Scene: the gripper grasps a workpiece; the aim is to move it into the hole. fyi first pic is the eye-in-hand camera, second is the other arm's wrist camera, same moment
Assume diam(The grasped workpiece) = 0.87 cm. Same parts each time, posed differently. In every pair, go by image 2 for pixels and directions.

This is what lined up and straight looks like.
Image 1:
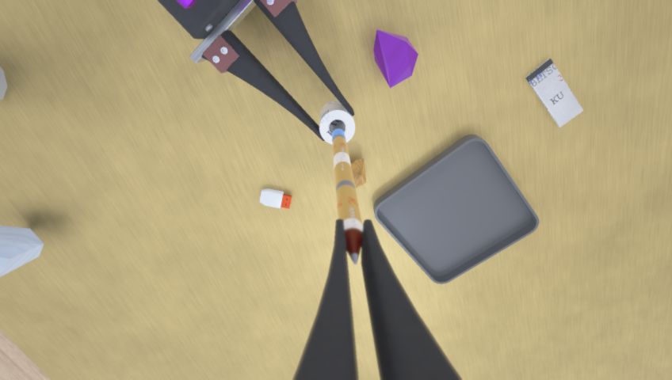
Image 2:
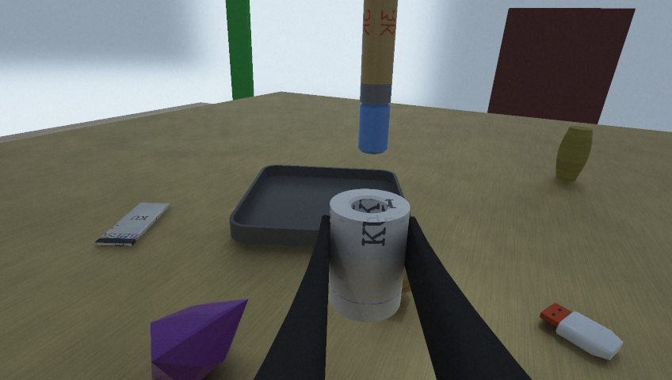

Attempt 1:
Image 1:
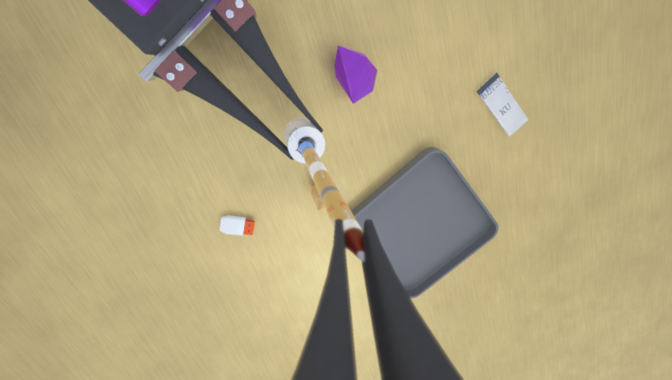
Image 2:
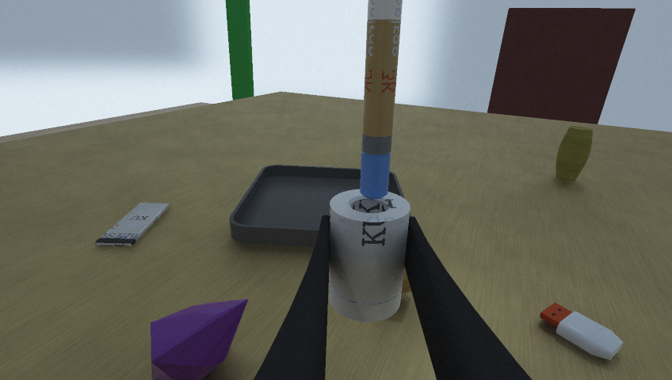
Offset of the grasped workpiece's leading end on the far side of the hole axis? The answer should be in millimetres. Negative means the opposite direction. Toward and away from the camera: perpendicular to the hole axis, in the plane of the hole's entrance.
-0.1
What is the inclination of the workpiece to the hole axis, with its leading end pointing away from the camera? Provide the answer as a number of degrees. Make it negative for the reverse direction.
0
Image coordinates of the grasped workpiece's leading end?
(373, 194)

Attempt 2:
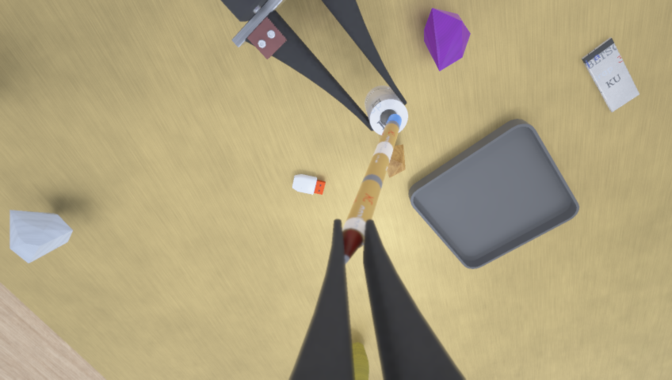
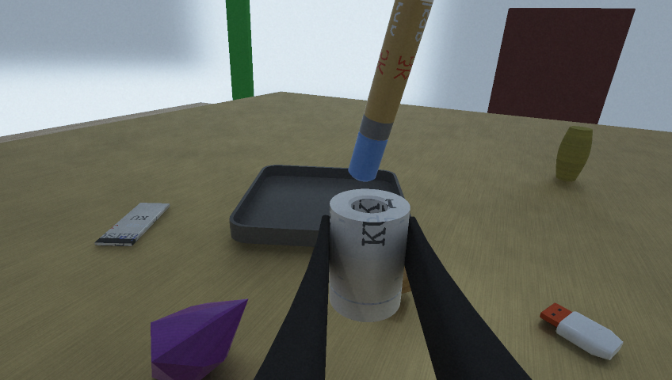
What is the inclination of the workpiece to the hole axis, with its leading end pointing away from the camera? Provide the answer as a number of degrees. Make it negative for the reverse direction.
10
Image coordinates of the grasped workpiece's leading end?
(361, 175)
